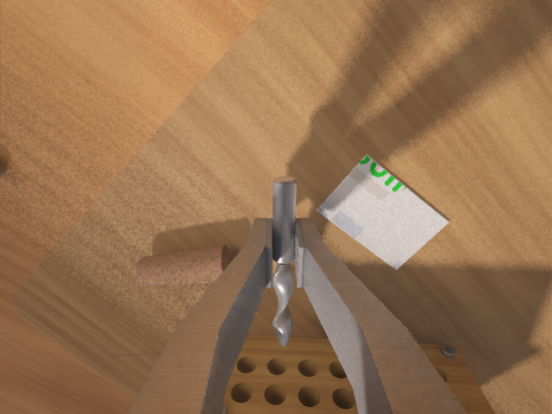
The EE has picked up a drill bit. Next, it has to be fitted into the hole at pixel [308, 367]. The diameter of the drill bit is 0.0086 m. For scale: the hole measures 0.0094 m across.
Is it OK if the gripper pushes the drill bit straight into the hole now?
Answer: No. Shift the drill bit 0.0121 m right and 0.0014 m farther from the camera. Then guide it straight in.
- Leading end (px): [282, 339]
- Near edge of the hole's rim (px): [308, 376]
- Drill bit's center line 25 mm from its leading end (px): [282, 291]
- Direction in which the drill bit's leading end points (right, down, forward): [0.00, 0.93, 0.37]
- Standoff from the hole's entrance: 0.0172 m
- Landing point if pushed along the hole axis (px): [281, 368]
